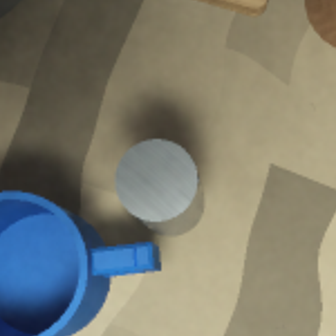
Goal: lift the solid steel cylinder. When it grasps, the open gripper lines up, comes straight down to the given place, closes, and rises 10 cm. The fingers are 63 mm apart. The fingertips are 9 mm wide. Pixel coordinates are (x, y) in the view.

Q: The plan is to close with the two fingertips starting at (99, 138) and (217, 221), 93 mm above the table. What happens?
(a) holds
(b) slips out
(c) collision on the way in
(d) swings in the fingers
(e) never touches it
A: a
